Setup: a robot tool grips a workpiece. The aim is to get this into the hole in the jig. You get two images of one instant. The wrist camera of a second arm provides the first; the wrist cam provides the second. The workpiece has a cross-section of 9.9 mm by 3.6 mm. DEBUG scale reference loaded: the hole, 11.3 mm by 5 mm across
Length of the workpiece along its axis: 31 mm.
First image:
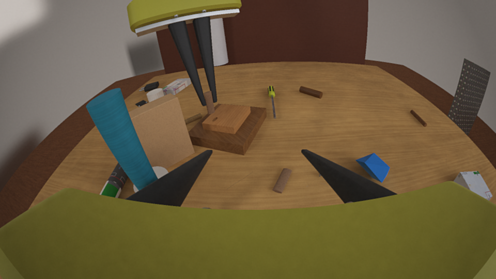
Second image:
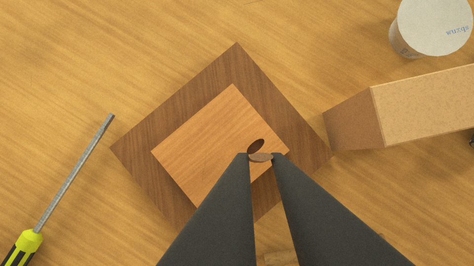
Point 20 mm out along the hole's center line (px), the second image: (257, 145)

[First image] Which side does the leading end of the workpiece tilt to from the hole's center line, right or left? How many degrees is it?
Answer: 1° left
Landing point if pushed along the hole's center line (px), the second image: (257, 159)

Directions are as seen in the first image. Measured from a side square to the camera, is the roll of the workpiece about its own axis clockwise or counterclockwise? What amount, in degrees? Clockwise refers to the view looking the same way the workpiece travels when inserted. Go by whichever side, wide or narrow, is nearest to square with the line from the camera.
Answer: Hard to tell from this view: somewhere between 18° clockwise and 45° counterclockwise. I'd look again from closer, or from another side.

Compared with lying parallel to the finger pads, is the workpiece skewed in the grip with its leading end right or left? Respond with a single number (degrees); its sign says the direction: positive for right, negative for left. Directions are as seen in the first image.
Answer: 0
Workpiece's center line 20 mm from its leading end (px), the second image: (260, 157)
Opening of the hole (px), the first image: (214, 119)
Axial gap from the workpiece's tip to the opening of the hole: 0.7 cm
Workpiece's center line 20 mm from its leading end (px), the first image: (208, 99)

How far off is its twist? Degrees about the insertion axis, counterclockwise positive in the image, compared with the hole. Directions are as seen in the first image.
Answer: -40
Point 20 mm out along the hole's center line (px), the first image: (212, 105)
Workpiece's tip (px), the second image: (258, 159)
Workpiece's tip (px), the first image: (211, 112)
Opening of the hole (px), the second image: (255, 146)

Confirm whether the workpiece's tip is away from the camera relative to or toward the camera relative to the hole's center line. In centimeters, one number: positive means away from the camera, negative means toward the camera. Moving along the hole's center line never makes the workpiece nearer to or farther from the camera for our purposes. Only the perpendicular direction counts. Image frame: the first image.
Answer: 0.6

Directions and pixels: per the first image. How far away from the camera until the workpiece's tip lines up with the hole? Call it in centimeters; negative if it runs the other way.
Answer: -0.6
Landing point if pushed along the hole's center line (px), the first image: (212, 117)
